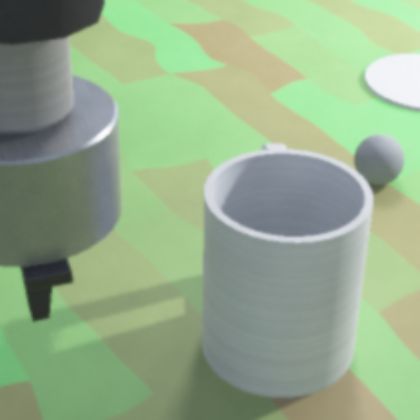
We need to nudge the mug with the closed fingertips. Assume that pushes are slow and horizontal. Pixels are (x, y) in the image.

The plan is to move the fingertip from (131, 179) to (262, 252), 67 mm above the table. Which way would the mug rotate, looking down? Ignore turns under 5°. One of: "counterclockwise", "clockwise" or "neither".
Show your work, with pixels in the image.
In the image, it goes mostly right.
The center of mass is at (281, 272). Projected to the push's height, it's at (284, 222).
The push's line passes below the center of mass.
Pushing right, below the center of mass, turns it counterclockwise.
Answer: counterclockwise
